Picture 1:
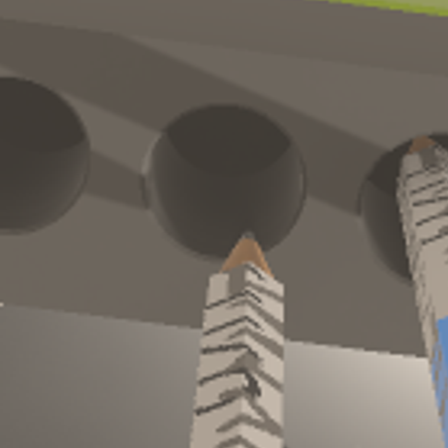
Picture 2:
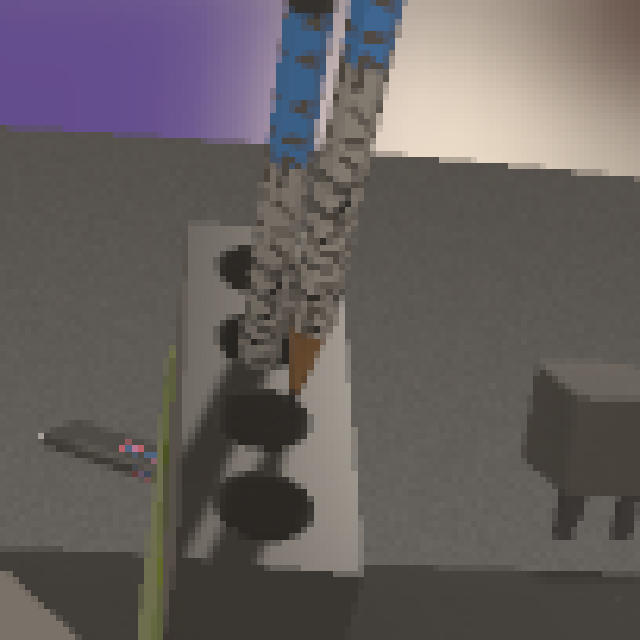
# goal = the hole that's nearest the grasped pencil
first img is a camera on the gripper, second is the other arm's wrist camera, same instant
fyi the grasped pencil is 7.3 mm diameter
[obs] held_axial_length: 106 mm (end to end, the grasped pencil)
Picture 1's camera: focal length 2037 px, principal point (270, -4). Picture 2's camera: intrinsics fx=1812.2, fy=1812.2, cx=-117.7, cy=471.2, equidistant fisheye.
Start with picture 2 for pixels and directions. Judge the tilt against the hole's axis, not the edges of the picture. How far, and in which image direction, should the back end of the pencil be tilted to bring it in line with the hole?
2° to the left

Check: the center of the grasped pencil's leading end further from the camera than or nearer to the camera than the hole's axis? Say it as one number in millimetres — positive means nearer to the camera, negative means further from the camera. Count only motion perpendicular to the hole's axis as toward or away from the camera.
-3

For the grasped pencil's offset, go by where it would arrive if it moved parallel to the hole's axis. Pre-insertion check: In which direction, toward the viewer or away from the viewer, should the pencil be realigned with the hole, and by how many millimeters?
Toward the viewer, 3 mm
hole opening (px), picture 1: (223, 183)
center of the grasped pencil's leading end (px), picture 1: (247, 234)
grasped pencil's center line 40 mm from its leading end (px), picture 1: (237, 416)
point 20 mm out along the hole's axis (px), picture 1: (216, 250)
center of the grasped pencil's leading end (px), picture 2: (291, 408)
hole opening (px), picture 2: (262, 418)
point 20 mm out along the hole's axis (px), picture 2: (279, 316)
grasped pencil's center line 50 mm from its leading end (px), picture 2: (349, 140)
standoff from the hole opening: 0 mm
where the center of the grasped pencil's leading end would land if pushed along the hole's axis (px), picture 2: (291, 409)
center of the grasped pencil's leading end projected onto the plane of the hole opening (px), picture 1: (248, 234)

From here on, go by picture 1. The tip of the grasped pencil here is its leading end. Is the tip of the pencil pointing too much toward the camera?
Yes
